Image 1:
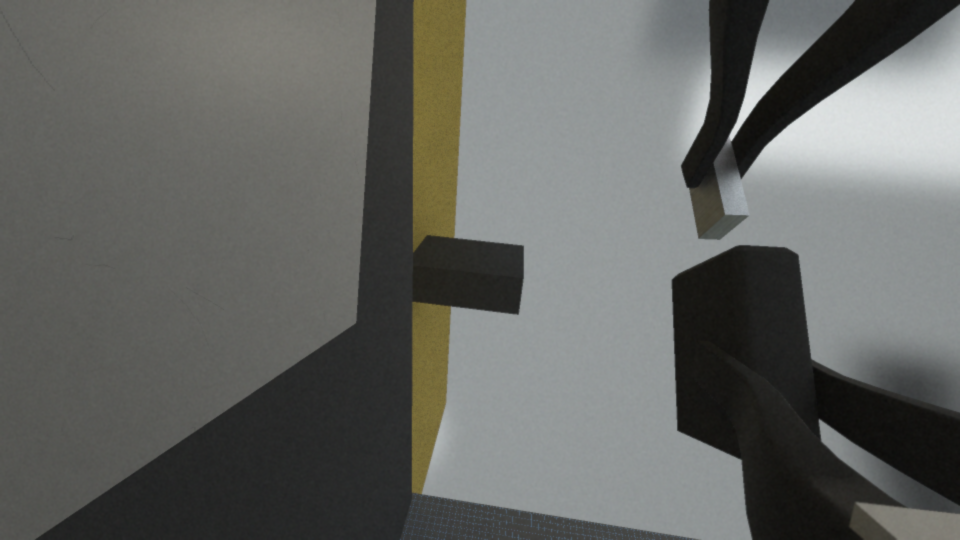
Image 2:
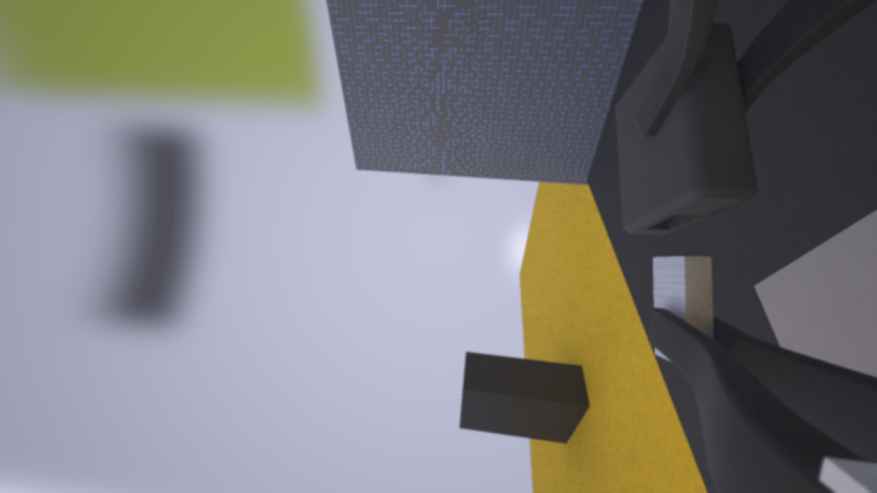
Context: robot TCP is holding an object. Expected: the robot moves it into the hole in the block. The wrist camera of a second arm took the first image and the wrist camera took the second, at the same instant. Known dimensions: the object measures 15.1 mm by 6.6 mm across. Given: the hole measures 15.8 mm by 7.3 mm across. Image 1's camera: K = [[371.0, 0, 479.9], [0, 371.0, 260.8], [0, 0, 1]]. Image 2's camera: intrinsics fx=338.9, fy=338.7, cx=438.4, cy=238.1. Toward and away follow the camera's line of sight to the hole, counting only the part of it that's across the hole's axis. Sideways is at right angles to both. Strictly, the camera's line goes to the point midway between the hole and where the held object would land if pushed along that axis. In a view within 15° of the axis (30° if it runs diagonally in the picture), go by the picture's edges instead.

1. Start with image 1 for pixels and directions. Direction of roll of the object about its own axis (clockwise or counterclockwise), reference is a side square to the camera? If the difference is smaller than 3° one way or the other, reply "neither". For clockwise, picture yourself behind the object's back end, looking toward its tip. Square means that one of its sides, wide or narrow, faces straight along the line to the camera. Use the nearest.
counterclockwise
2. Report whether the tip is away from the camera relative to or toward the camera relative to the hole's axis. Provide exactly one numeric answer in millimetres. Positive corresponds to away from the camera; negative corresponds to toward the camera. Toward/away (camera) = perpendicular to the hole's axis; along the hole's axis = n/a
-2.1
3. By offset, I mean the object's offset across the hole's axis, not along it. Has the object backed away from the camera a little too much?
No
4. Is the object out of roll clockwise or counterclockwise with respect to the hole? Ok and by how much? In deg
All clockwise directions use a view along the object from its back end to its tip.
counterclockwise, 1.3°
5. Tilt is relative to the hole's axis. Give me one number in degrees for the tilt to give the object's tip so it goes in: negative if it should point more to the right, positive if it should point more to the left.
+6.0°
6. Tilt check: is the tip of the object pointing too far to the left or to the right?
right
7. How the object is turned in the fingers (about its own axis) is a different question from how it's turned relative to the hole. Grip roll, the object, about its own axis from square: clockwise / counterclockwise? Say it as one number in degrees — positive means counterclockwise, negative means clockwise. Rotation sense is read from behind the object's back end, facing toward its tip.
-0.4
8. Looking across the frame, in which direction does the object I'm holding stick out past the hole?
To the right.
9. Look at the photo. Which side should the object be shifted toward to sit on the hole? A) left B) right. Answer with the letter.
A
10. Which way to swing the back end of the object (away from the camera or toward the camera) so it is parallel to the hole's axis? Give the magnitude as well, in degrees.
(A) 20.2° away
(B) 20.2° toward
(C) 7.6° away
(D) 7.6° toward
D
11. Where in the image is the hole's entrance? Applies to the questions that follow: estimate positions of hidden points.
[717, 265]
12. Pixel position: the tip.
[722, 227]
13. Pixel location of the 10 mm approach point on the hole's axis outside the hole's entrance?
[715, 233]
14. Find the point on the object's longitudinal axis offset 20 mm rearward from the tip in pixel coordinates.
[710, 172]
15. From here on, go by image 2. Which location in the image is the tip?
[679, 257]
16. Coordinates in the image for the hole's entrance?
[672, 222]
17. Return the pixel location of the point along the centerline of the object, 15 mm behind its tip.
[681, 310]
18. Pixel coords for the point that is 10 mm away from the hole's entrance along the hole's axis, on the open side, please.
[675, 255]
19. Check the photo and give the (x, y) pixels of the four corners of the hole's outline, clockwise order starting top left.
[645, 229], [676, 214], [703, 215], [669, 230]
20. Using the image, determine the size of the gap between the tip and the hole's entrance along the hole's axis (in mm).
11.0 mm
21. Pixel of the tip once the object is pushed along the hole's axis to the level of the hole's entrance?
[676, 220]
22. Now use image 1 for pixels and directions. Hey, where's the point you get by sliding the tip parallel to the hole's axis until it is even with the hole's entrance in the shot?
[725, 263]
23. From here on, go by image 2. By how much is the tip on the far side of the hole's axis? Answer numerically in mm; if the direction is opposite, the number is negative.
-2.7
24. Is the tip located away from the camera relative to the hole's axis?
no
